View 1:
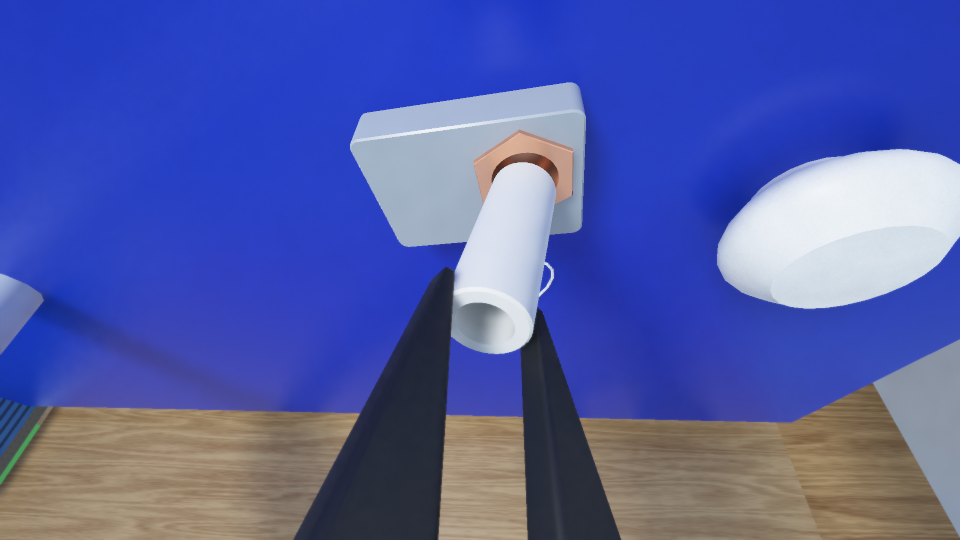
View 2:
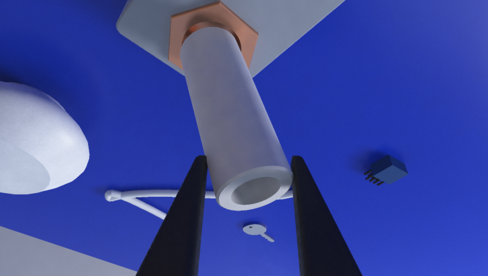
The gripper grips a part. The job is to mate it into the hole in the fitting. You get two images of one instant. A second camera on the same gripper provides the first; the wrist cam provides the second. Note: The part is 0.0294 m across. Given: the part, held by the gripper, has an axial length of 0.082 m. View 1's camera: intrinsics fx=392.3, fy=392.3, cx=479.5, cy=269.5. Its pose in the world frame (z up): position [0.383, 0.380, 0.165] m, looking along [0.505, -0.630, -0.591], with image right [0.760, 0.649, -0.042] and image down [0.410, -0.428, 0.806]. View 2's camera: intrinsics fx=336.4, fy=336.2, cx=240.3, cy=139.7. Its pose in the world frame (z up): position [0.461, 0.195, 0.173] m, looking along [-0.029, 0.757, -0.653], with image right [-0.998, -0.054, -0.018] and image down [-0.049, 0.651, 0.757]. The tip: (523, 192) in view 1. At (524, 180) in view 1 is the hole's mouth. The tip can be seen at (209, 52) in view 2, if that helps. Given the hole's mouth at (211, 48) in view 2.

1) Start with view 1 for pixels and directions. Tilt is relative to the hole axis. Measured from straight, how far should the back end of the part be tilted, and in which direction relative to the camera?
14°, away from the camera
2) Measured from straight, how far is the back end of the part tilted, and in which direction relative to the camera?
14°, toward the camera
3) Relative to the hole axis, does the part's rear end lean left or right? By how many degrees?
left, 9°
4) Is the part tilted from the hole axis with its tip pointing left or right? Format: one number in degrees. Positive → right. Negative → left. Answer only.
9
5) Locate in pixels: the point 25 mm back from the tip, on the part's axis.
(514, 222)
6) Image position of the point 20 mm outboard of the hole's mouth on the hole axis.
(526, 211)
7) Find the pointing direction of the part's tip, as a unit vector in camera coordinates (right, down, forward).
[0.23, -0.64, 0.74]
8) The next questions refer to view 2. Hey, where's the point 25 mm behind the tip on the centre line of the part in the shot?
(220, 86)
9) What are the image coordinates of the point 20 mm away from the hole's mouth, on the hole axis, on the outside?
(208, 72)
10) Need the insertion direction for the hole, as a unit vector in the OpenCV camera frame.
[0.02, -0.76, 0.65]
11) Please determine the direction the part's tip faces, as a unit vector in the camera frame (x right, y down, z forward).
[-0.26, -0.77, 0.58]
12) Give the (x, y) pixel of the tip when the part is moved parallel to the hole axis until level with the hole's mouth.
(210, 45)
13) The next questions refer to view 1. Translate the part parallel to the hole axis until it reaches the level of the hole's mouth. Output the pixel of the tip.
(523, 183)
